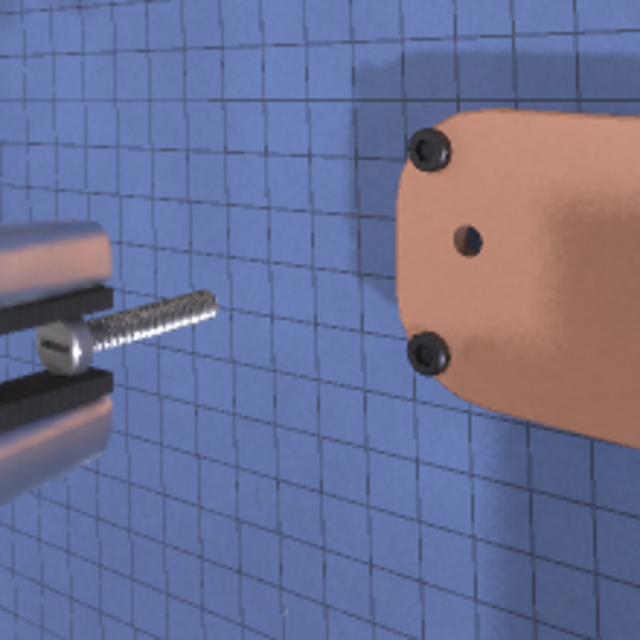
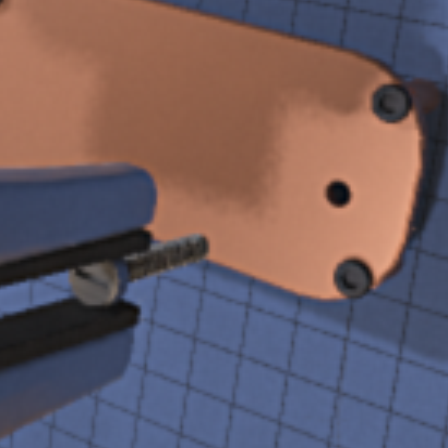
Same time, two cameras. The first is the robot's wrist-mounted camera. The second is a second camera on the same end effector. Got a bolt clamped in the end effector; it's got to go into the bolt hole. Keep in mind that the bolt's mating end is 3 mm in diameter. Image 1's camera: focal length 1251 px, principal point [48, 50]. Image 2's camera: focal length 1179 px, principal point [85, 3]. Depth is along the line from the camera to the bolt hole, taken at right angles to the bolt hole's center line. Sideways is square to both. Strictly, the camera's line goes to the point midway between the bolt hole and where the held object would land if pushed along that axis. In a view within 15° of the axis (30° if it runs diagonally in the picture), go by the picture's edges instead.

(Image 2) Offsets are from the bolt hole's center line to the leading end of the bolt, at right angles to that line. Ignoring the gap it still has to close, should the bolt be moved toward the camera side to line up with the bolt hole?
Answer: No
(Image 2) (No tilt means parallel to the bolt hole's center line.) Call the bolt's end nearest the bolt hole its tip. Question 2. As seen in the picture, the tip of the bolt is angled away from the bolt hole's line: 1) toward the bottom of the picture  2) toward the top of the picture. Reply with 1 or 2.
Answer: 1
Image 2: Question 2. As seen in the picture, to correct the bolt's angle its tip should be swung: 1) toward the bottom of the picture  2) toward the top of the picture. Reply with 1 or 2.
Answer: 2
